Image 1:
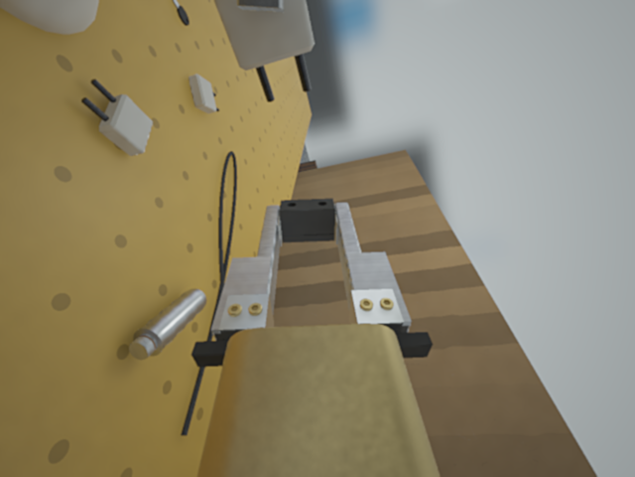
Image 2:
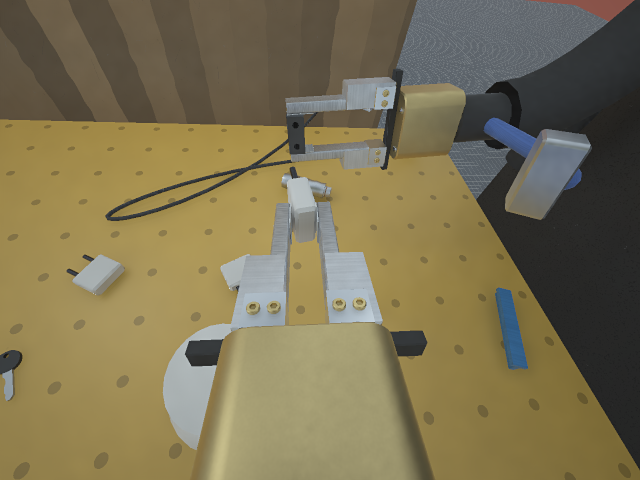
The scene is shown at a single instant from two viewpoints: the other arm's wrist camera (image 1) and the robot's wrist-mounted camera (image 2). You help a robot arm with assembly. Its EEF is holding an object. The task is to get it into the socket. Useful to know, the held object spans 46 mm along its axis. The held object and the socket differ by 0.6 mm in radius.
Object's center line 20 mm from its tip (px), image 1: [275, 50]
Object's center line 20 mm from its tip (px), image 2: [298, 198]
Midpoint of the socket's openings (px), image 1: [307, 204]
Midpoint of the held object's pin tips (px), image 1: [288, 95]
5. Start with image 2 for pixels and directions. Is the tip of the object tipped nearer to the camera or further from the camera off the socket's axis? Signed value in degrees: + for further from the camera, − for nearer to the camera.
-12
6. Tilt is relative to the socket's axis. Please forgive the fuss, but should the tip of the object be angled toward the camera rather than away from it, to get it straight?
No
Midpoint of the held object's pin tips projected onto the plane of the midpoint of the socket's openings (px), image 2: [293, 144]
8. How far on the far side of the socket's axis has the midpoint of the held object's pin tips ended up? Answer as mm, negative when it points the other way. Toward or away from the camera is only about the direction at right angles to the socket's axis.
7
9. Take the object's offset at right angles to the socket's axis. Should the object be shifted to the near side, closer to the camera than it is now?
Yes
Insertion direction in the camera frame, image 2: [-0.05, -0.66, 0.75]
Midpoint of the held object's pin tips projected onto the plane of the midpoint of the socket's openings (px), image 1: [295, 202]
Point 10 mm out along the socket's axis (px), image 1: [306, 189]
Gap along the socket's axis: 60 mm
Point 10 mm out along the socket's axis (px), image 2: [296, 141]
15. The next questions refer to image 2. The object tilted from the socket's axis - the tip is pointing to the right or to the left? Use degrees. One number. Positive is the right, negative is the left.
-11
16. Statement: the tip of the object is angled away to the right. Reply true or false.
false
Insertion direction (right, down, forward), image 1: [0.03, 0.84, 0.55]
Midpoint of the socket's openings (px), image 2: [296, 136]
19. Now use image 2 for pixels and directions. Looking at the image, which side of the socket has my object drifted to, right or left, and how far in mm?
Left, 3 mm
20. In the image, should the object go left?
No
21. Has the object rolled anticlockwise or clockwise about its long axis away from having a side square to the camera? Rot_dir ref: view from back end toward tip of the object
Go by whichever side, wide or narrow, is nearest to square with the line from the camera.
Clockwise
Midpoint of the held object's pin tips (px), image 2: [292, 178]
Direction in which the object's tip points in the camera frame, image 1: [0.25, 0.69, 0.68]
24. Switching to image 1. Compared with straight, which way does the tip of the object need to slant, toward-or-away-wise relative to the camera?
Toward the camera
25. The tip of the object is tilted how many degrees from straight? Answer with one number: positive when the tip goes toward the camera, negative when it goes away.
-10°
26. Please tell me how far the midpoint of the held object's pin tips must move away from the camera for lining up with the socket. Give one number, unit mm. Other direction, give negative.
-3
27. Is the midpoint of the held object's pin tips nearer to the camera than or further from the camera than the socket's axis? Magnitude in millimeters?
3 mm further
